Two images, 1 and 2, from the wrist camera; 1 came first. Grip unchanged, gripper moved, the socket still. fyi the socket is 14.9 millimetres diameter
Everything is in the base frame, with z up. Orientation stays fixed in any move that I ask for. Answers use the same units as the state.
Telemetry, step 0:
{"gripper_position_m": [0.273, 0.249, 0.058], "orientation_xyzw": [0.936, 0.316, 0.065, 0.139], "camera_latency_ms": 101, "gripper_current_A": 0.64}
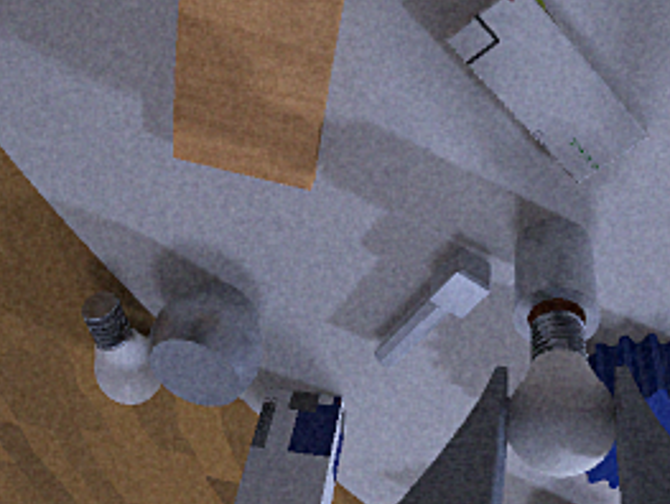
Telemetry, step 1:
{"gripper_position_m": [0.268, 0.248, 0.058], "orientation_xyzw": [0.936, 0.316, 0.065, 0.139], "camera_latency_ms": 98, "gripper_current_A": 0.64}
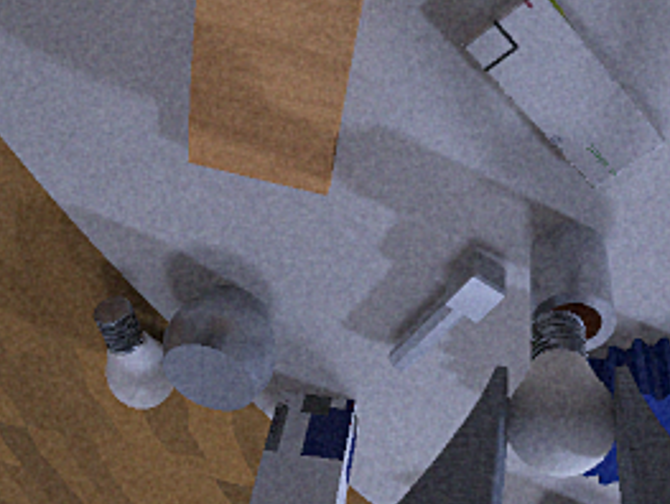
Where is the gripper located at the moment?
[0.268, 0.248, 0.058]
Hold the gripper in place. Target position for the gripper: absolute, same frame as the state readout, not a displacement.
[0.268, 0.248, 0.058]
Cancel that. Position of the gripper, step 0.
[0.273, 0.249, 0.058]
